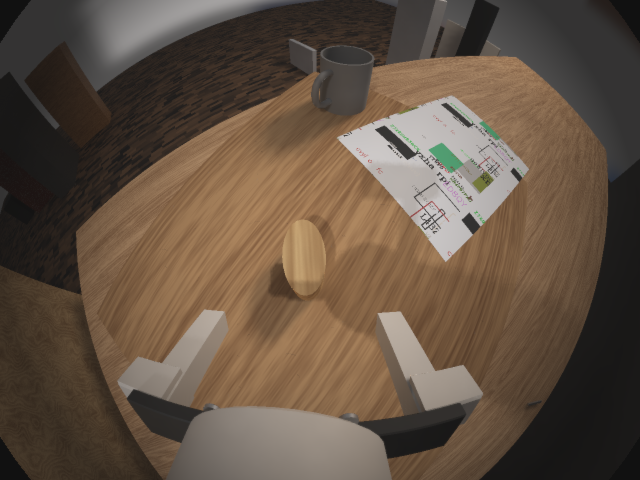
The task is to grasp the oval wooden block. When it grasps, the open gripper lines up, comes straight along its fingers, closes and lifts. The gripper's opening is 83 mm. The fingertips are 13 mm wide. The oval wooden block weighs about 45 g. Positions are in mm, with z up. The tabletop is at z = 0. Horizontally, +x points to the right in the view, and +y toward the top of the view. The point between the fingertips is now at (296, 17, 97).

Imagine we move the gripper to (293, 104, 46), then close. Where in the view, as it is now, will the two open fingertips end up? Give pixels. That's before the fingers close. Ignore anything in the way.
(256, 220) and (351, 219)

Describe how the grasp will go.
The fingers miss it, and close on air.

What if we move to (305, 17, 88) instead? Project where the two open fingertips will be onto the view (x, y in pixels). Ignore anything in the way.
(245, 321) and (385, 320)

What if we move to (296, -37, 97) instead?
(227, 409) and (375, 413)

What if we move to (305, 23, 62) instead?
(257, 314) and (375, 314)

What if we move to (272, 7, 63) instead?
(214, 332) and (329, 338)
